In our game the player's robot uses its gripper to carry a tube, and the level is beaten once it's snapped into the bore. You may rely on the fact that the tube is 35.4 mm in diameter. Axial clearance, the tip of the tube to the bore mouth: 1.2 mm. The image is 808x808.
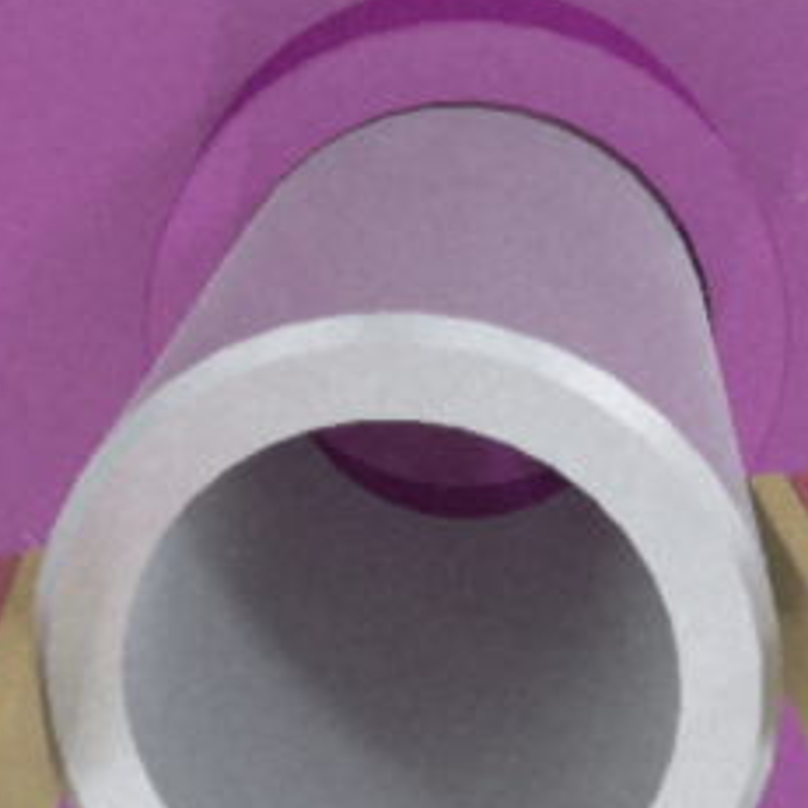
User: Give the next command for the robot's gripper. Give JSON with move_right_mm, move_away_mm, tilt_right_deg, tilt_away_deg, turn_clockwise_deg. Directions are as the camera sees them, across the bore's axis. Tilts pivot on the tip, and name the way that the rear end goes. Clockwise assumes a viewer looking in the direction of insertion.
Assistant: {"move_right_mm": 0.3, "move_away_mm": 0.0, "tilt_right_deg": 3, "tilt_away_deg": 1, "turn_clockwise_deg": 0}
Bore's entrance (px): (464, 344)
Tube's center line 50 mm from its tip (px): (407, 635)
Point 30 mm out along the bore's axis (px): (468, 490)
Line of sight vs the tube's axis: 17°
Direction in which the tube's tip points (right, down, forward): [0.10, -0.22, 0.97]
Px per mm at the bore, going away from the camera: 13.2
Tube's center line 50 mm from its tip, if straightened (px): (467, 645)
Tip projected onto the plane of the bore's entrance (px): (459, 344)
